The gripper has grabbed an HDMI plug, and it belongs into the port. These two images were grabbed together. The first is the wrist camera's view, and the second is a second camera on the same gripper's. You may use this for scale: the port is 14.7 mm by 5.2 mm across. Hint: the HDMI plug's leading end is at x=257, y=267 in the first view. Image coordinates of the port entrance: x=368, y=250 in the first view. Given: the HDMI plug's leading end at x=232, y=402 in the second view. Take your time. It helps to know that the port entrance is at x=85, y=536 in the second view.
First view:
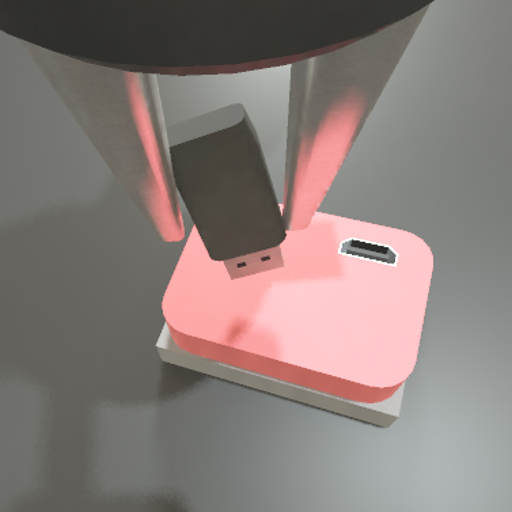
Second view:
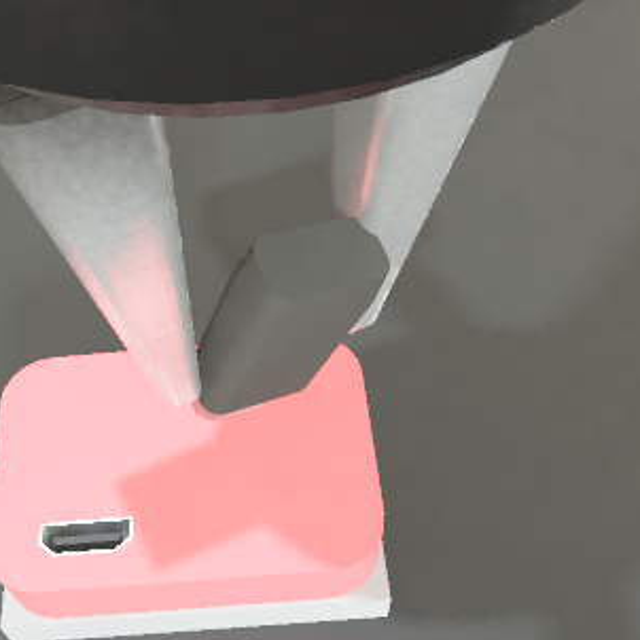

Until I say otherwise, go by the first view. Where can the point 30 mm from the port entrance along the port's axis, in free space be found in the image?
x=396, y=173

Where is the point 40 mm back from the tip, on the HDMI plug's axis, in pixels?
x=202, y=125

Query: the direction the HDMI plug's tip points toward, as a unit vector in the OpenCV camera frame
[0.33, 0.63, 0.70]

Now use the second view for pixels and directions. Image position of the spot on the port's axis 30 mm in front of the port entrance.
x=30, y=442

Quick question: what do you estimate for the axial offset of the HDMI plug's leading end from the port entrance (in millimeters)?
8.4 mm

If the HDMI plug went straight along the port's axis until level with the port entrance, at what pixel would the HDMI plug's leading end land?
x=236, y=429

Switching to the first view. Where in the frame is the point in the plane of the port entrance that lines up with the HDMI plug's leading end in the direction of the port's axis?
x=257, y=284

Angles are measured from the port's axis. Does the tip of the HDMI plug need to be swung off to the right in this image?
No.

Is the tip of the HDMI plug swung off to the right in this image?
Yes.

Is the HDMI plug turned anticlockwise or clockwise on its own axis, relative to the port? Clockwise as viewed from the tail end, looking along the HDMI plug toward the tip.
anticlockwise

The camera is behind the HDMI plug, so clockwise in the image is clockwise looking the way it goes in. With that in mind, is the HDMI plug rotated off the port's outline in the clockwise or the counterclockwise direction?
It's rotated off in the counterclockwise direction.

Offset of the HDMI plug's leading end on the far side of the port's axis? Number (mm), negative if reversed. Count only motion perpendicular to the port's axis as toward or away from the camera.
-16.6

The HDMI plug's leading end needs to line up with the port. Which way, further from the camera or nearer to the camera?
further

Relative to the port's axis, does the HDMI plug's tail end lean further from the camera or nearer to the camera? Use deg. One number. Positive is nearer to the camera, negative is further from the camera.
-11

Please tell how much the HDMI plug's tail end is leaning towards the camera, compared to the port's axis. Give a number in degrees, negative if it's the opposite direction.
-11

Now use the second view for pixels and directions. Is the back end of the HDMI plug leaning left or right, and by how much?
Right, 16°

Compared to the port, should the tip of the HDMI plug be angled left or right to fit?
Right.
